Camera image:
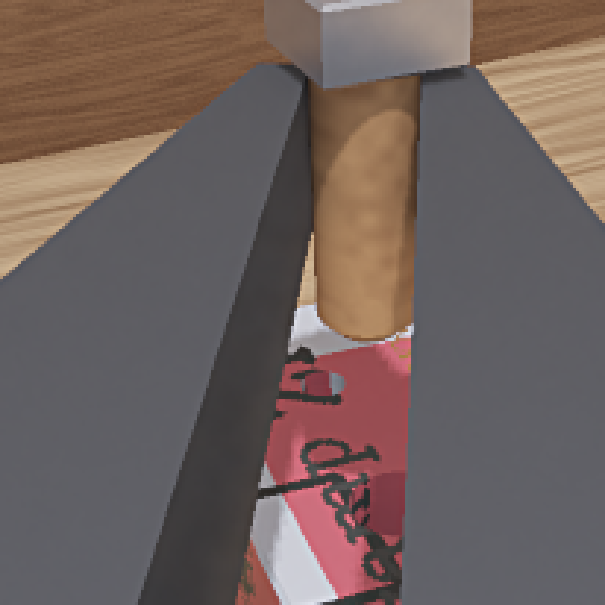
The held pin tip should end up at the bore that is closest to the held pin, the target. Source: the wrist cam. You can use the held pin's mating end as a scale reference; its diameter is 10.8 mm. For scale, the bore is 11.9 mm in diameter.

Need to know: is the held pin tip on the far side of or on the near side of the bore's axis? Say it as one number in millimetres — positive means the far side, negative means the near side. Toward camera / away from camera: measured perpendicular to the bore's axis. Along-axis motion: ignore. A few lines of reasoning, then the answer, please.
Tip at [368, 323], bore at [400, 502]
Gap along the axis ≈ 27.2 mm
Pushed straight in, it lands at [372, 515]
Its miss has a component of 12.5 px to the near side
Scale that way ≈ 5.48 px/mm
Offset = 12.5 / 5.48 = 2.3 mm
Final answer: -2.3

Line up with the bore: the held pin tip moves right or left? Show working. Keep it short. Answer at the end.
Tip at [368, 323], bore at [400, 502]
Gap along the axis ≈ 27.2 mm
Pushed straight in, it lands at [372, 515]
Its miss has a component of 28.3 px left
Scale that way ≈ 8.59 px/mm
Offset = 28.3 / 8.59 = 3.3 mm
Final answer: right

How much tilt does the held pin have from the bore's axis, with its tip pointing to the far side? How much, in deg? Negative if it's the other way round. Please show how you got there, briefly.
If it were straight, the held pin would be seen about 57° from end-on
It's seen about 57° from end-on
Its tail end leans 57 - 57 = 0°
Final answer: 0

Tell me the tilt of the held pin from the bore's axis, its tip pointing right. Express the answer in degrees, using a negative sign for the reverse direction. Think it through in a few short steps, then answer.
Tip at [368, 323]
30 mm back along its center line: [364, 56]
If it were straight, that would be at [364, 56]
The difference has a component of 0.0 px left
At about 10.51 px/mm, that's 0.0 / 10.51 = 0.0 mm
Its tail end leans asin(0.0 / 30) = 0° that way
Final answer: 0

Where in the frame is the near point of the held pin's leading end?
[368, 342]

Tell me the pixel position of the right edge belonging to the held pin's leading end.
[403, 323]

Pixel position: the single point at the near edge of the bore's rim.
[401, 536]

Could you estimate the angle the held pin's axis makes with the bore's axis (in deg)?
0
